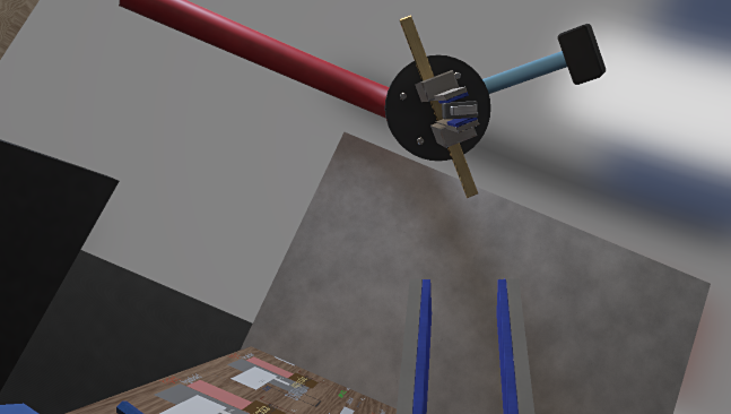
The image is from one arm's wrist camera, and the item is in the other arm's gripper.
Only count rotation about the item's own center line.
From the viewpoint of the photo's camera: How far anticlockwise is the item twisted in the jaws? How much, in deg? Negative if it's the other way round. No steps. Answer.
-17

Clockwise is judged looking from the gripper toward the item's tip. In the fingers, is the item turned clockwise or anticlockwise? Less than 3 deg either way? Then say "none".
Anticlockwise

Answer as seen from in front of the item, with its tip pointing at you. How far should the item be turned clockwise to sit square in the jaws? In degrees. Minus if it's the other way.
-17

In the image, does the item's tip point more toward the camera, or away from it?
Toward

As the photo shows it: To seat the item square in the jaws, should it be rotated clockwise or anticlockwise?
Anticlockwise
